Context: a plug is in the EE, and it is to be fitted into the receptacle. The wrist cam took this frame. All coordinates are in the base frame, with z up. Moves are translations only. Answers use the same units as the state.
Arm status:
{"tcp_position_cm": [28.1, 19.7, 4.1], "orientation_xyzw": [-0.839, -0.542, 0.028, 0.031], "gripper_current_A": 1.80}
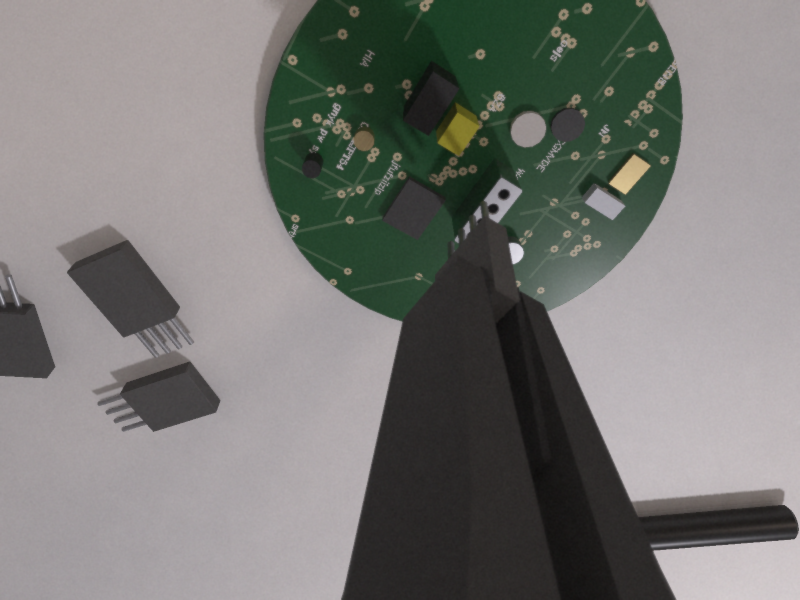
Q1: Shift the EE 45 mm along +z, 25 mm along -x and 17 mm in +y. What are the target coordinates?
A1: [25.6, 21.4, 8.6]
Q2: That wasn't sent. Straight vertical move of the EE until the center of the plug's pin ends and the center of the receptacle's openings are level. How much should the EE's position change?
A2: [0.0, 0.0, -0.3]
